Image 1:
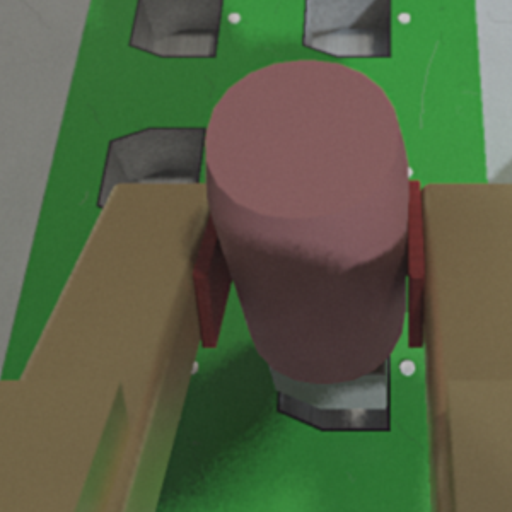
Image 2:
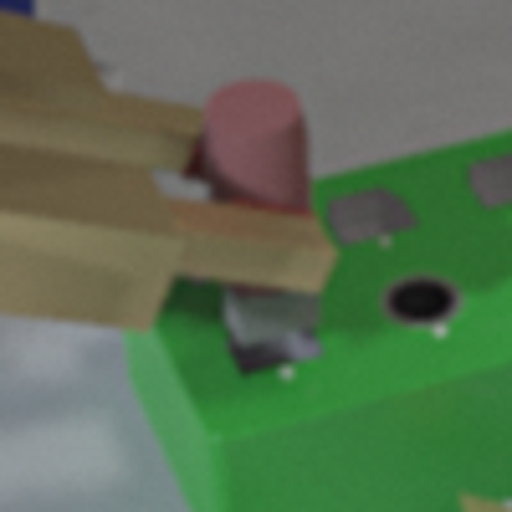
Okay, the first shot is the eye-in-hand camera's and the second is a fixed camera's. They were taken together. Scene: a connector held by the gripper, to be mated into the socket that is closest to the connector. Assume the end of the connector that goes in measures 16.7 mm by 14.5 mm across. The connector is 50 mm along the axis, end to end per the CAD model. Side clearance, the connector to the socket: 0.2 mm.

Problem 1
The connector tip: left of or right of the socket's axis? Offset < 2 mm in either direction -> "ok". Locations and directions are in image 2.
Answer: ok
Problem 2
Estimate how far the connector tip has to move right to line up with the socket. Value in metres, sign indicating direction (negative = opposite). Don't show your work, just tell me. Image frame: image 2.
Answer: 0.000
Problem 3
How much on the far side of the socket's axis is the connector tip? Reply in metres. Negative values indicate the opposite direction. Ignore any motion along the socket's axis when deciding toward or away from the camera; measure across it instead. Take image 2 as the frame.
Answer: 0.000
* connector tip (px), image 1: (332, 348)
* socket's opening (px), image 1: (335, 368)
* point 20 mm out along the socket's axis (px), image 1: (327, 309)
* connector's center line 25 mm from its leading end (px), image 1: (320, 263)
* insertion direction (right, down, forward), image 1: [0.00, 0.55, 0.83]
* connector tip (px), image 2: (268, 314)
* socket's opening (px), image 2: (270, 341)
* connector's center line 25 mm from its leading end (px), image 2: (261, 215)
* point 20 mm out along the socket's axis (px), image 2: (265, 265)
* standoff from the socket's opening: 0.007 m
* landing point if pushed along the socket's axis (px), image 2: (270, 342)
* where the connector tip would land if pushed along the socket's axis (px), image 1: (335, 368)
